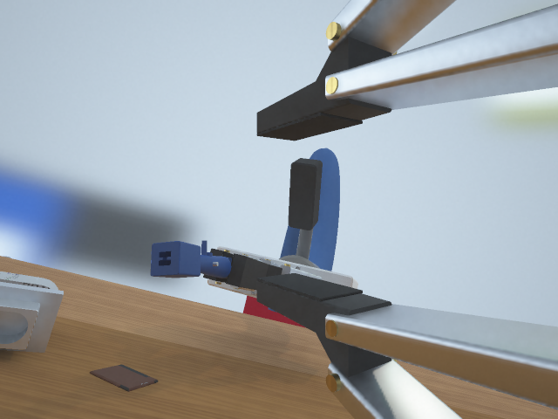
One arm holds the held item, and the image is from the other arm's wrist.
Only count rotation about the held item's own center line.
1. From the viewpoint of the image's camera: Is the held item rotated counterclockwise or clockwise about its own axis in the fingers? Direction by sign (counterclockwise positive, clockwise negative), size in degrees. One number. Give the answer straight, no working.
16

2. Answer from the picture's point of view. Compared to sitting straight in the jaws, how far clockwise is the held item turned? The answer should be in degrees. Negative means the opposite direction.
-16
